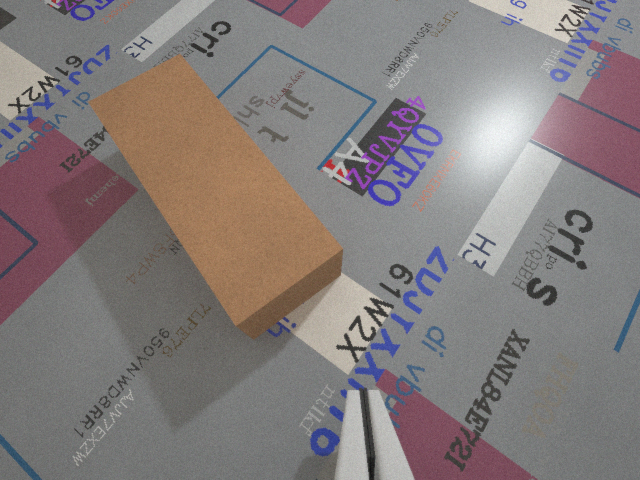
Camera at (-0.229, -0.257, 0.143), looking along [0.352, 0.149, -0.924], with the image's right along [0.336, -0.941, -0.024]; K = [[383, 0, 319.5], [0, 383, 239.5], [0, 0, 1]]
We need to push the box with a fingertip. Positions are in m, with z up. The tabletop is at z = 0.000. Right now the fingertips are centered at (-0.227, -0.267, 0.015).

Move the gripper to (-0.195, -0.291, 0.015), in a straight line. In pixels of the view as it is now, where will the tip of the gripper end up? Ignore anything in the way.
(461, 326)

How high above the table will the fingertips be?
0.015 m

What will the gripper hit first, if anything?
Nothing
